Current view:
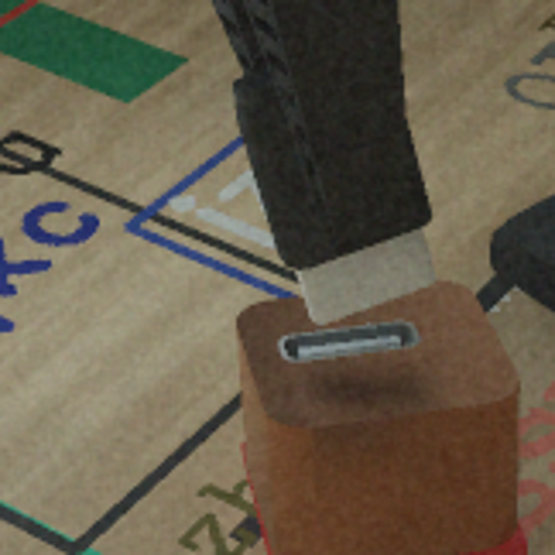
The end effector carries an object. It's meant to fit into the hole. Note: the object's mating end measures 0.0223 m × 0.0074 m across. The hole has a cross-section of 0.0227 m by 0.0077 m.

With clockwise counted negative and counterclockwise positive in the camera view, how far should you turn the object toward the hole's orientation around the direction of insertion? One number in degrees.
-6°
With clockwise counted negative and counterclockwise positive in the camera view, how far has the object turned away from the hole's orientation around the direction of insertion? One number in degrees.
+6°
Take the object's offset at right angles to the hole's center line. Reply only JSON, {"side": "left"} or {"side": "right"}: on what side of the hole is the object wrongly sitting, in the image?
{"side": "right"}
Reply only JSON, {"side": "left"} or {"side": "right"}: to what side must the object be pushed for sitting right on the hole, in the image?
{"side": "left"}
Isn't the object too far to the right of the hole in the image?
Yes
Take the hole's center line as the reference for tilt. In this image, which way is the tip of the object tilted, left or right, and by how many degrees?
Right, 13 degrees
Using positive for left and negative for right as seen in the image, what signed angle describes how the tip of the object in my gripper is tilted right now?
-13°
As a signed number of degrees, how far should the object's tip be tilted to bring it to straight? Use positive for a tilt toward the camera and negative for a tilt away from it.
-7°
